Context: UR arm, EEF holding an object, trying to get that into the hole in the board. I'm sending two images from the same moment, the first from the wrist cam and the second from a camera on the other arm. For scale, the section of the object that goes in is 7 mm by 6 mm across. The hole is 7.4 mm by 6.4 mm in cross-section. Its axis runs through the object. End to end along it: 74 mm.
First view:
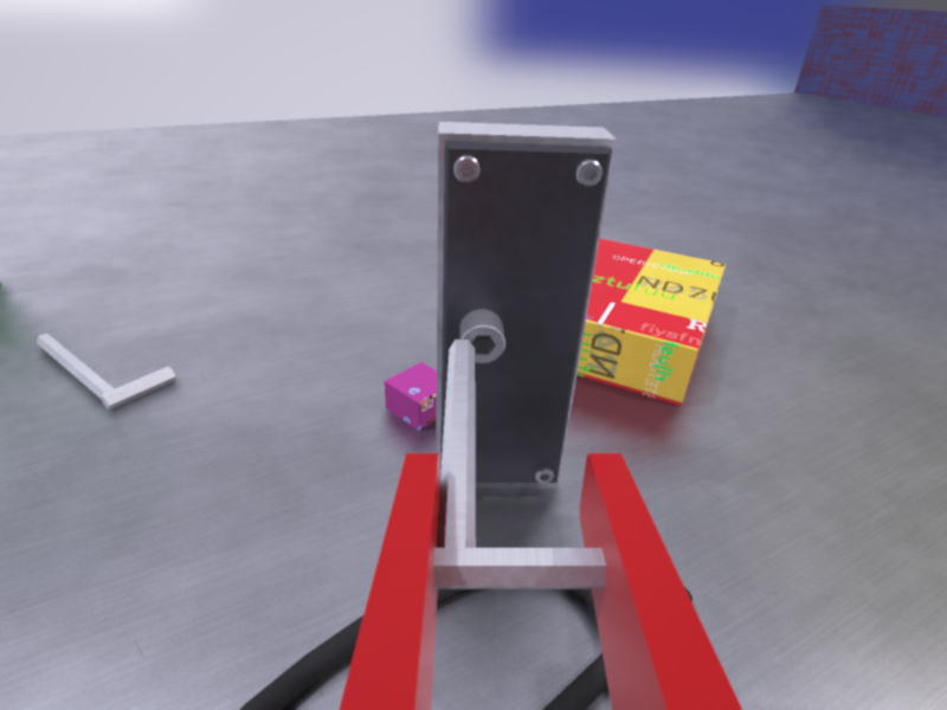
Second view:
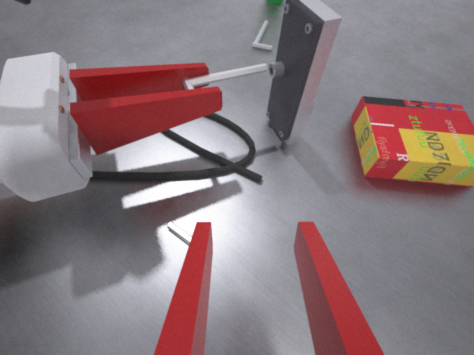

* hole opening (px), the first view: [482, 345]
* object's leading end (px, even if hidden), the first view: [462, 348]
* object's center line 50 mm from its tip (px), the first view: [457, 479]
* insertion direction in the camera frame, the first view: [-0.04, -0.54, 0.84]
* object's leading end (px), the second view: [266, 67]
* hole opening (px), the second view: [271, 71]
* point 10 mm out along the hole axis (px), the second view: [261, 73]
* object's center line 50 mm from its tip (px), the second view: [211, 78]
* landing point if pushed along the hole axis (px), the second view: [268, 66]
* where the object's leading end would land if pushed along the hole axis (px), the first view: [461, 343]

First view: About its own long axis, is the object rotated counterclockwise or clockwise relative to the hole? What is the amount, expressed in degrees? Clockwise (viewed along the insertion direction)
counterclockwise, 2°

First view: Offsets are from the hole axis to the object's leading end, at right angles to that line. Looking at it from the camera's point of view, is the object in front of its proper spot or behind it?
front

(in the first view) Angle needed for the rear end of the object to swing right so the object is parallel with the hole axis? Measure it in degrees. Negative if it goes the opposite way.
+2

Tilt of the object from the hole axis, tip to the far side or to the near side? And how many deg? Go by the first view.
0°

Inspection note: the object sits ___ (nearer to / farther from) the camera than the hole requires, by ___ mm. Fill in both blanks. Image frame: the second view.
Farther from, 4.4 mm

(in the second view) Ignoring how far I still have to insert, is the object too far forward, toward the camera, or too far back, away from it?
It's too far back.

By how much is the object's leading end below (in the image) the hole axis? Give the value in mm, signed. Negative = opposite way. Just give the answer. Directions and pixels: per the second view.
-3.8

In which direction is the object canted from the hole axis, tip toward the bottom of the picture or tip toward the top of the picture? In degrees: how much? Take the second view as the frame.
down, 1°

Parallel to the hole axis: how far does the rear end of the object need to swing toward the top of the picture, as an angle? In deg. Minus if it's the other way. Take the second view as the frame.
-1
